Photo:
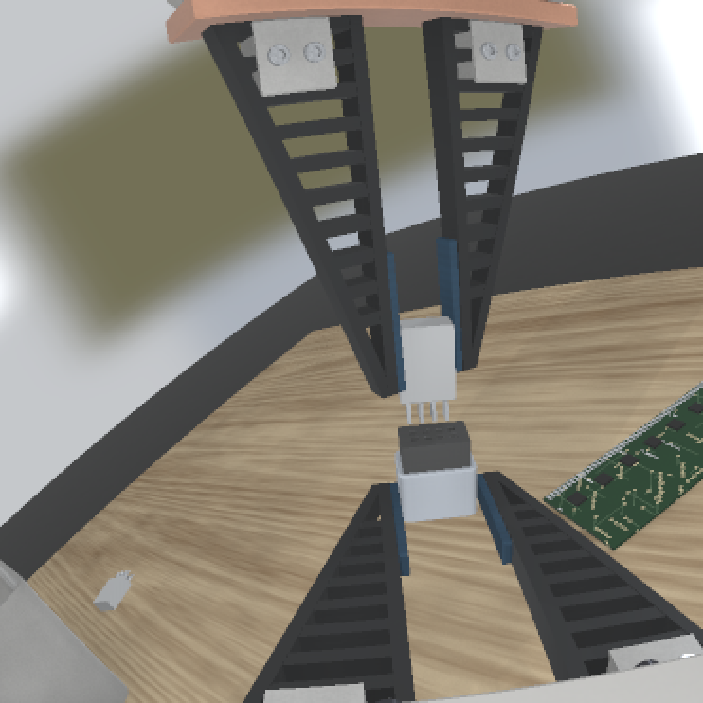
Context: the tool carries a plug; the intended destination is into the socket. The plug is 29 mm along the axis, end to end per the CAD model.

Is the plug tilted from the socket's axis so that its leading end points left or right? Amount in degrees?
left, 1 degree

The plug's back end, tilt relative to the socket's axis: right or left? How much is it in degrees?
right, 1 degree

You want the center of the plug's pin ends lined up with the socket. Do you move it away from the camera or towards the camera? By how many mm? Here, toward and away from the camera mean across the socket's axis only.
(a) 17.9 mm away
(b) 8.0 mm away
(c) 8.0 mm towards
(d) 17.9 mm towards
c

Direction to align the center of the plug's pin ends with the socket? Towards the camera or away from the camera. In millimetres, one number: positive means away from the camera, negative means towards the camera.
-8.0

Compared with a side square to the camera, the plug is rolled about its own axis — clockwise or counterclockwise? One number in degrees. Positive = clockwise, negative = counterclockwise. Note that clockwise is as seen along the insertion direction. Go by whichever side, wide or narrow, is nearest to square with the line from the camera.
-7

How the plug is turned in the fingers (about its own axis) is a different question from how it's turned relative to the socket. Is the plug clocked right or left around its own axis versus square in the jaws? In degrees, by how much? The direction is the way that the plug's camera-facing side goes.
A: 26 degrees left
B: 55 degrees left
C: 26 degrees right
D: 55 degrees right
A

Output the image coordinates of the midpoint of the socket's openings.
(433, 433)

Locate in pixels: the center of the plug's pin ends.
(427, 418)

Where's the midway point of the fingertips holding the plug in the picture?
(425, 378)

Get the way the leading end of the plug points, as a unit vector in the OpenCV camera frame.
[0.08, 0.84, 0.53]

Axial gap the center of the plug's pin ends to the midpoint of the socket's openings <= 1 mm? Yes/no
yes

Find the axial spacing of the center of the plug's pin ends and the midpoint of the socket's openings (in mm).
0.4 mm

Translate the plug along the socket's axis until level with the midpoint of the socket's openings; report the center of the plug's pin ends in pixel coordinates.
(427, 420)
